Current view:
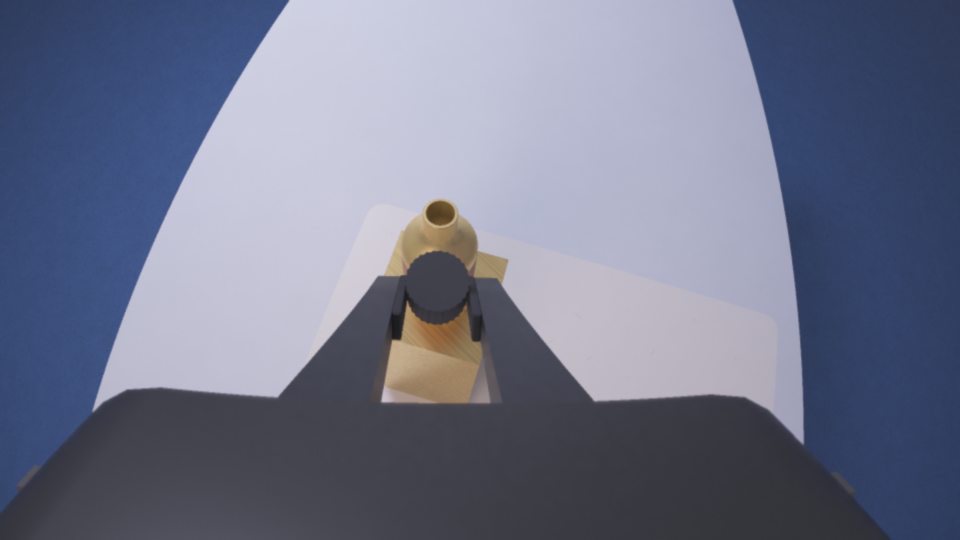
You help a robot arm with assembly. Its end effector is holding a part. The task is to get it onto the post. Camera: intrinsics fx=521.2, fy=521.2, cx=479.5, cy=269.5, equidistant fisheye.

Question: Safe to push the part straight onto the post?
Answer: No. Tilt the part's tail end 5° away from the camera, pivoting on its leading end. Move the part 32.1 mm away from the camera. Then push it straight on.
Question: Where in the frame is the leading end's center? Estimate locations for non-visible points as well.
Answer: (437, 296)
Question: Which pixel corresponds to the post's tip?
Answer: (440, 213)
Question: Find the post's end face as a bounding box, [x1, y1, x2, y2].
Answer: [422, 197, 458, 228]
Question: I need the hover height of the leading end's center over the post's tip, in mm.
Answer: 4.8 mm
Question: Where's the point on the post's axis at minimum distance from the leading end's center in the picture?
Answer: (440, 205)
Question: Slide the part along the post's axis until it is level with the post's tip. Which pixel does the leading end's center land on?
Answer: (436, 302)
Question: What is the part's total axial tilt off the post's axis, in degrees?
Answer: 5°
